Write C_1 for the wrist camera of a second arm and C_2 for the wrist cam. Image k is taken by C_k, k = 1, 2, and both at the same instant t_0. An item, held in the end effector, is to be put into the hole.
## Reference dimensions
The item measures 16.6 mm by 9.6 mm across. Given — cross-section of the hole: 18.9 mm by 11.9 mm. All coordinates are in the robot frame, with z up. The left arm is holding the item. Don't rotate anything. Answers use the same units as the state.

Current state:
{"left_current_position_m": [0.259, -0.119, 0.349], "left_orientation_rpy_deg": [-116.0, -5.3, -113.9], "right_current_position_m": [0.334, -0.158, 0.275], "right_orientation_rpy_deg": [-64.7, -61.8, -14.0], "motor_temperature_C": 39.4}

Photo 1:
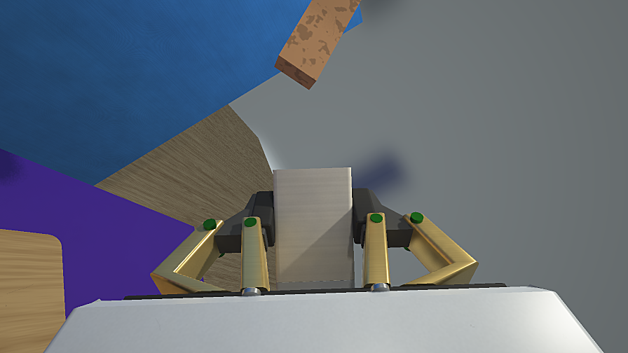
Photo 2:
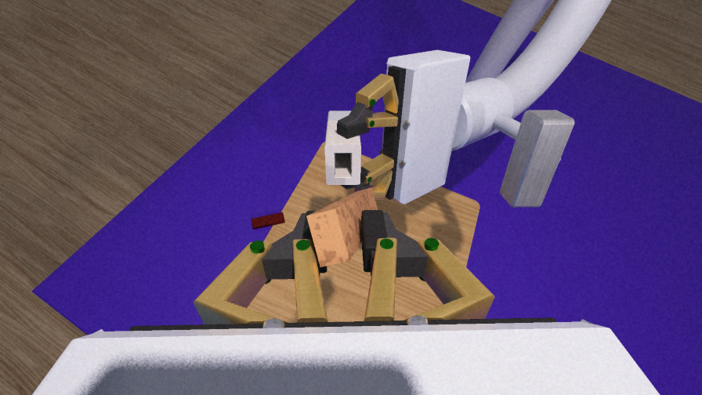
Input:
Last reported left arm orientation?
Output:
[-116.0, -5.3, -113.9]
